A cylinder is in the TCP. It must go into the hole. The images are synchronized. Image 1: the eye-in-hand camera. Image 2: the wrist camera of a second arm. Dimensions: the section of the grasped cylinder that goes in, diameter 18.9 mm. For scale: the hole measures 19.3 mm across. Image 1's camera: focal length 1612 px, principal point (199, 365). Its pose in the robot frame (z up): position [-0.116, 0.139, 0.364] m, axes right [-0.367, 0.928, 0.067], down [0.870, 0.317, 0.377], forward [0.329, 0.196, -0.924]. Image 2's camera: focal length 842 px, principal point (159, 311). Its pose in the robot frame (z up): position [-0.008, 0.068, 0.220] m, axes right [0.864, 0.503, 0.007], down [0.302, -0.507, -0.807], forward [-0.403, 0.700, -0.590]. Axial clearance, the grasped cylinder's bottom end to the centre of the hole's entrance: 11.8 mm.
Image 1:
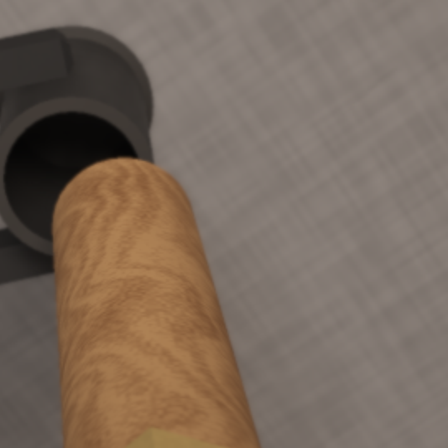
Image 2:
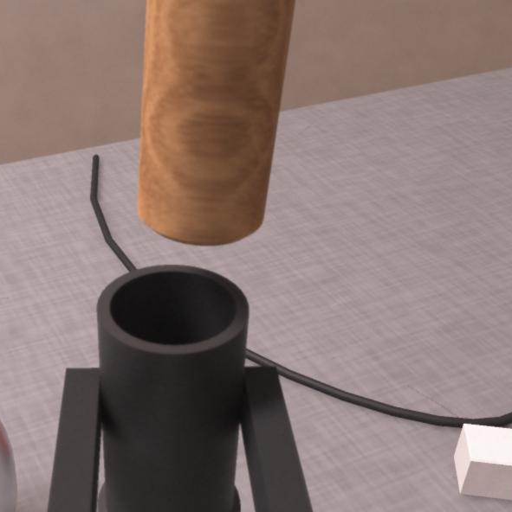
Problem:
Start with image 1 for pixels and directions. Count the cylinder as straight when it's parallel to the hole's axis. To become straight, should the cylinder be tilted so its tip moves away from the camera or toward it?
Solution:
It should be tilted so its tip moves away from the camera.

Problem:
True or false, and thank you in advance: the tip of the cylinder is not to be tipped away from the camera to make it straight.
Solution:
False

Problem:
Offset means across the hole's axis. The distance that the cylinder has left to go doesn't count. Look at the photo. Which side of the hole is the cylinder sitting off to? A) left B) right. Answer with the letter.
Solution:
B

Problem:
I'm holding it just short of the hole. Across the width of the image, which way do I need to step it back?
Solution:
To the left.

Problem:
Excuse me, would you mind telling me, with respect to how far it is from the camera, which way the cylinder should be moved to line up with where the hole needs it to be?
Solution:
Nearer the camera

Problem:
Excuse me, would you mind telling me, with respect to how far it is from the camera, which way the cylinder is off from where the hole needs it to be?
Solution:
Too far from the camera

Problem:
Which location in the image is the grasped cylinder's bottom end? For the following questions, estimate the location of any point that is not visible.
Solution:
(123, 223)

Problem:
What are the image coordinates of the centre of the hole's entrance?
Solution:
(73, 179)

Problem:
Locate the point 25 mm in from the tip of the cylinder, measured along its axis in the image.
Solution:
(135, 294)

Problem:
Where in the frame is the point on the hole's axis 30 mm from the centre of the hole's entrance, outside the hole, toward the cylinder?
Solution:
(71, 245)

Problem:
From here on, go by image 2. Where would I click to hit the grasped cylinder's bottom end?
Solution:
(199, 218)

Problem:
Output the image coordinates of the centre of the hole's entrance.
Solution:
(172, 306)

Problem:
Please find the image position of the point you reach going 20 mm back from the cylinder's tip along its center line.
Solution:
(212, 88)

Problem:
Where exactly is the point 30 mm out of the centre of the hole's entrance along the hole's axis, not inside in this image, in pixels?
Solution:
(176, 121)

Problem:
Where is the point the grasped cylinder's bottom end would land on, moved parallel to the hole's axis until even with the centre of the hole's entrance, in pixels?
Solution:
(197, 283)

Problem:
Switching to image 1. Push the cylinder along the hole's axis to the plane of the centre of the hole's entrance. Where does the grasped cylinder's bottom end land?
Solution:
(121, 198)
